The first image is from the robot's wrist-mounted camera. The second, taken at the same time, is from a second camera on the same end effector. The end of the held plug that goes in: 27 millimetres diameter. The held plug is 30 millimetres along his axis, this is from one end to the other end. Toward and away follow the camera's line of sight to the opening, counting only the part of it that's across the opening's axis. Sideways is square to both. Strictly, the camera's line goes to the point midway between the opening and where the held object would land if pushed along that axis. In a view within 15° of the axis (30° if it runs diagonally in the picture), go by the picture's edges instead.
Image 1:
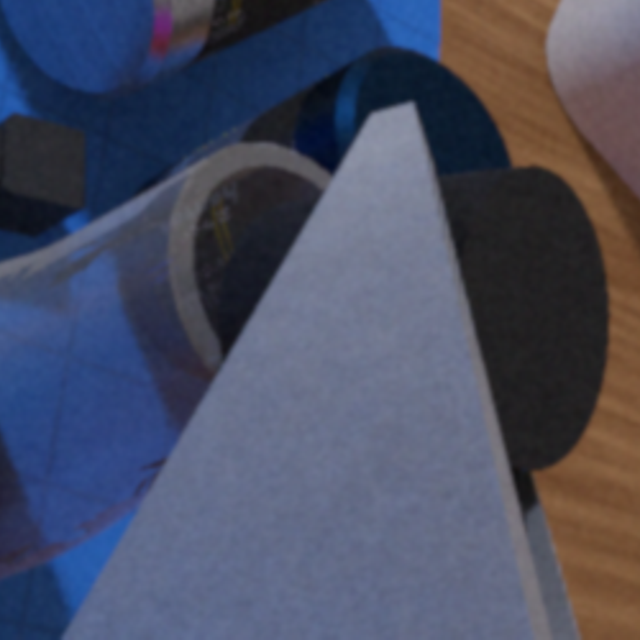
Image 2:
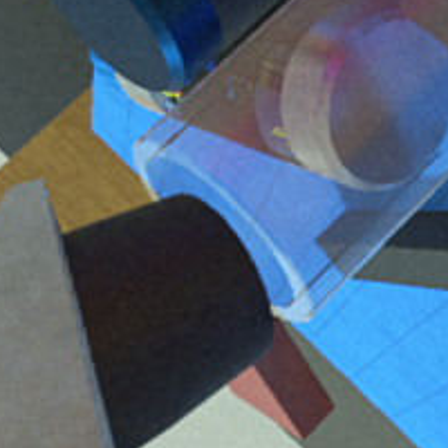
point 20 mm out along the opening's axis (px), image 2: (113, 333)
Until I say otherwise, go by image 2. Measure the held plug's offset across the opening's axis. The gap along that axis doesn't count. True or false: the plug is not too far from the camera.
True
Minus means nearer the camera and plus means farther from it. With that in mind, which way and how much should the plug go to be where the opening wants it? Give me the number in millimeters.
+8.7 mm
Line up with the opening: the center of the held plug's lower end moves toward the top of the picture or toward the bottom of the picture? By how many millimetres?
up, 3.9 mm
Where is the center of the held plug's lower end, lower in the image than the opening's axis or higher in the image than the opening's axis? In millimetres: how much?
lower, 3.9 mm
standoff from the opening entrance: 6.8 mm
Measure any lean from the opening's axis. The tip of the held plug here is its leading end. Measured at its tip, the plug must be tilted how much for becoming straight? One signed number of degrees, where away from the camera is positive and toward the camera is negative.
-12°
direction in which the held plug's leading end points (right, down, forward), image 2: [0.83, -0.38, 0.40]
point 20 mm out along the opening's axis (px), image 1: (414, 221)
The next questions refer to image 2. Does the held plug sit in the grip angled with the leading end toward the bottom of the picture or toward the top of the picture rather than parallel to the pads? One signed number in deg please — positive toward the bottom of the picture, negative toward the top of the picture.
0
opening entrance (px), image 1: (291, 280)
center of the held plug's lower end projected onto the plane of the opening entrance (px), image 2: (250, 241)
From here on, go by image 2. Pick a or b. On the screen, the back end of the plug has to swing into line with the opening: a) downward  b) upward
a
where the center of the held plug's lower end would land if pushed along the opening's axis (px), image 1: (252, 334)
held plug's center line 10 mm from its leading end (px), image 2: (151, 310)
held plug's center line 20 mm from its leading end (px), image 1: (450, 315)
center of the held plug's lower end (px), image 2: (214, 276)
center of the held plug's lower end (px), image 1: (293, 315)
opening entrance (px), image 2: (217, 232)
